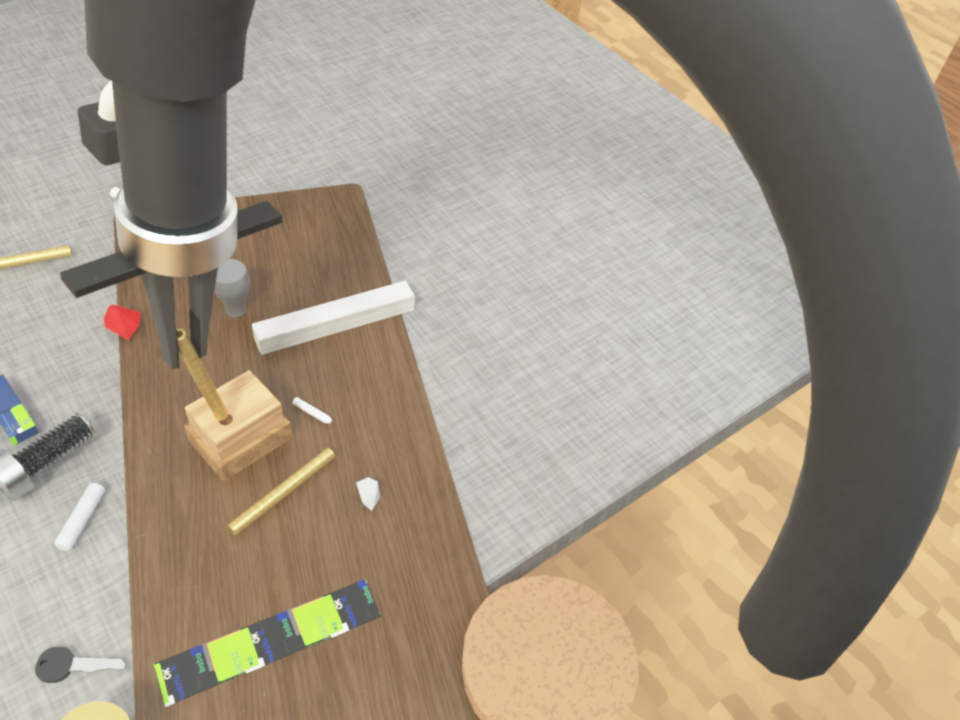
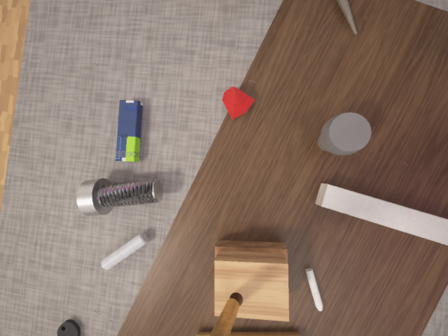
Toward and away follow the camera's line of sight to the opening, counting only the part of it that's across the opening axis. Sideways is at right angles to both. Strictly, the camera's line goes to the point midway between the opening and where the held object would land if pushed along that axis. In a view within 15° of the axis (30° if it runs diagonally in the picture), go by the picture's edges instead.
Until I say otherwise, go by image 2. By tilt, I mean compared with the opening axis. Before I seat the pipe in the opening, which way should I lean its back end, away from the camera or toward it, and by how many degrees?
Away from the camera, by 2 degrees.

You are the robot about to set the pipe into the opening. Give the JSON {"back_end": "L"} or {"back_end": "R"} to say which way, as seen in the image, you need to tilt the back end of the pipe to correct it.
{"back_end": "R"}

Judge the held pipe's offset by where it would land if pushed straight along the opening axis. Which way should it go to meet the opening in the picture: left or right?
Right

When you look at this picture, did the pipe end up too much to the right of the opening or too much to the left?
left
